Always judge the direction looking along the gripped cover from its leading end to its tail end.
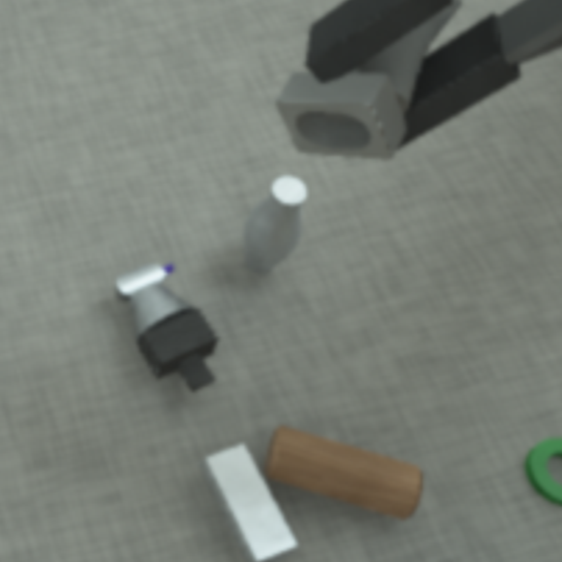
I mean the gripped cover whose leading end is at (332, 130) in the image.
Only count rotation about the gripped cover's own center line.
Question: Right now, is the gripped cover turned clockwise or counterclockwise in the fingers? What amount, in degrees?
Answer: Clockwise, 24°
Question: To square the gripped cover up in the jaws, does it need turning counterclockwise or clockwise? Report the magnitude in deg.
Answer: Counterclockwise, 24°
